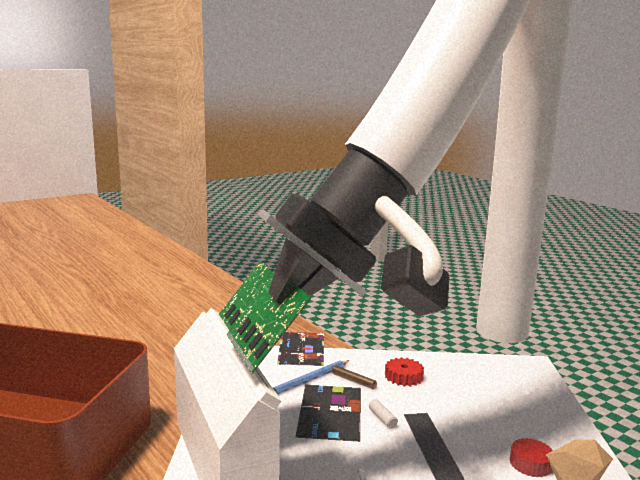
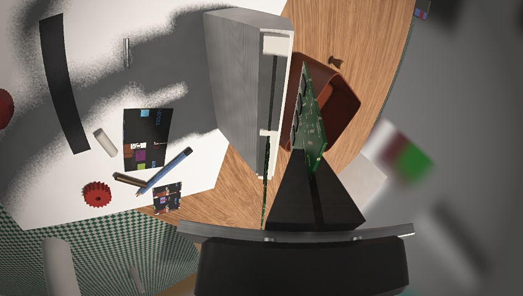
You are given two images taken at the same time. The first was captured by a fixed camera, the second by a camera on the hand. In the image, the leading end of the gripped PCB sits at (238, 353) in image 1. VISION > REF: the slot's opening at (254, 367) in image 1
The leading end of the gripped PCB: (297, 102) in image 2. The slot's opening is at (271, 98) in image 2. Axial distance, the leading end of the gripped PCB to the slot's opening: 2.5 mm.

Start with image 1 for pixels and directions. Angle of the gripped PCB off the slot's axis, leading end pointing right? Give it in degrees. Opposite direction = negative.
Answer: 0
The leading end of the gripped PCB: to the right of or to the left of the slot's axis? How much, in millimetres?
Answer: 16 mm left
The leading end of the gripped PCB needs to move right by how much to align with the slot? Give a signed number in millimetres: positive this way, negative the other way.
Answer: 16
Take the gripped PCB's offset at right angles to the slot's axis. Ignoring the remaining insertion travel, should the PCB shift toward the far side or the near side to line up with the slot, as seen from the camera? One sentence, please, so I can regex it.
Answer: It should shift toward the far side.
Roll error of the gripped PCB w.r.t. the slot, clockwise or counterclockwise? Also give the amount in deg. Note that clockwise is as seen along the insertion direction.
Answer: 0°
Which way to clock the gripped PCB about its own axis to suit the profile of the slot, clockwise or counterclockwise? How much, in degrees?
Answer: 0°
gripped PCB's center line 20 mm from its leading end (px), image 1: (254, 332)
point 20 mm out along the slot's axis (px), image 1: (270, 346)
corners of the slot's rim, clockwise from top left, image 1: (240, 347), (242, 349), (269, 388), (266, 387)
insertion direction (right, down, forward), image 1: [-0.61, 0.79, -0.03]
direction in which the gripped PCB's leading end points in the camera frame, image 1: [-0.61, 0.79, -0.03]
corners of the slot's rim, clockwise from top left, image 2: (273, 55), (277, 56), (270, 130), (267, 130)
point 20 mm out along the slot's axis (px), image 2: (271, 115)
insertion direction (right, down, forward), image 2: [0.07, -0.76, 0.64]
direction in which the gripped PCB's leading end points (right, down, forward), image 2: [0.07, -0.76, 0.64]
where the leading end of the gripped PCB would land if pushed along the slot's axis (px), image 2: (296, 100)
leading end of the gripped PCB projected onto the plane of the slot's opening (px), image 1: (236, 355)
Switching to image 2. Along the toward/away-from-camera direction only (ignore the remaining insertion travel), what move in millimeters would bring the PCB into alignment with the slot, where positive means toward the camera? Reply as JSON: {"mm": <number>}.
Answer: {"mm": 3}
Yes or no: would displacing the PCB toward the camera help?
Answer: Yes
